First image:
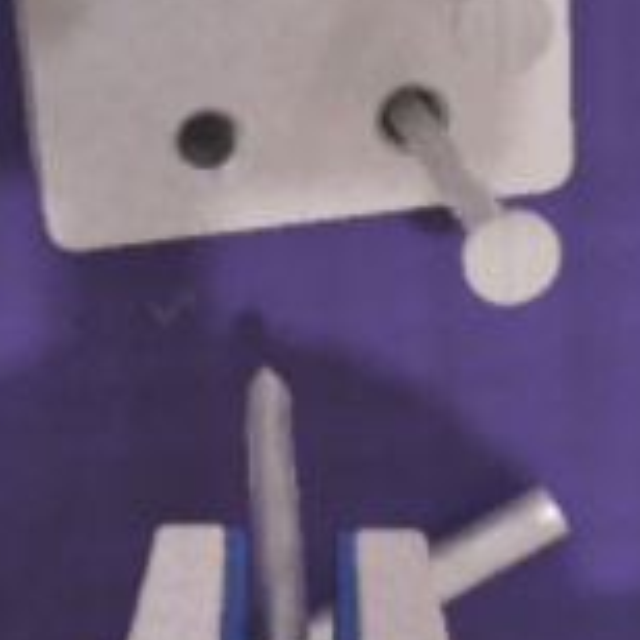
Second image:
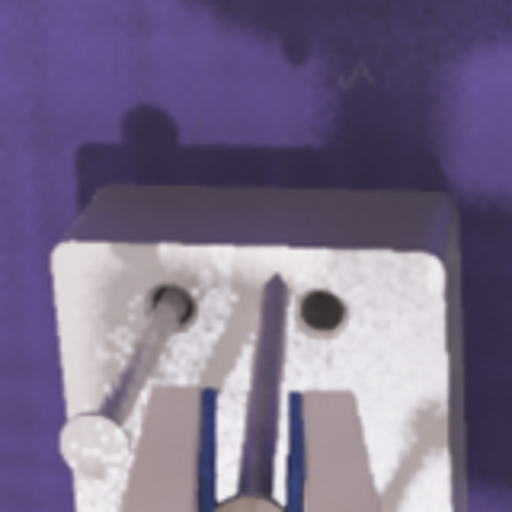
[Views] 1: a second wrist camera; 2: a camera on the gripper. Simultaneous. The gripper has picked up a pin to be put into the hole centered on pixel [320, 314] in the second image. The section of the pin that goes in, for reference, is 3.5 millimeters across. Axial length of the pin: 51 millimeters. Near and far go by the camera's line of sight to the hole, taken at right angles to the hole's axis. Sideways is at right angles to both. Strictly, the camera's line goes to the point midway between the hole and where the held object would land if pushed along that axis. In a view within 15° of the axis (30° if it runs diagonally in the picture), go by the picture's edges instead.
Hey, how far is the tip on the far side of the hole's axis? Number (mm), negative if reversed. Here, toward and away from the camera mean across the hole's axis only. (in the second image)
-12

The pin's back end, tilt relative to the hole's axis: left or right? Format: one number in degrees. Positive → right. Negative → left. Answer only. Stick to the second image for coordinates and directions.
+8

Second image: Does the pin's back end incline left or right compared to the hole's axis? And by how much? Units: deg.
right, 8°

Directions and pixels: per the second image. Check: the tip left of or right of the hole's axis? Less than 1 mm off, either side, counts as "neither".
left

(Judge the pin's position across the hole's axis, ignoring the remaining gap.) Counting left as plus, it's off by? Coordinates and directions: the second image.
6 mm
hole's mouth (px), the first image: (208, 144)
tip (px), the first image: (265, 368)
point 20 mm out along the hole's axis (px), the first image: (245, 225)
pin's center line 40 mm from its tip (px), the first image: (281, 614)
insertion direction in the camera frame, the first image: [-0.17, -0.32, 0.93]
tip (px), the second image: (277, 273)
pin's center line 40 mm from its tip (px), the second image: (257, 466)
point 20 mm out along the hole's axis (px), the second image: (290, 393)
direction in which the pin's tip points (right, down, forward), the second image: [0.07, -0.32, 0.94]
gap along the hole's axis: 18 mm
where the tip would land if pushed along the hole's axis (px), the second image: (306, 208)
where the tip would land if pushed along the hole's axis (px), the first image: (230, 284)
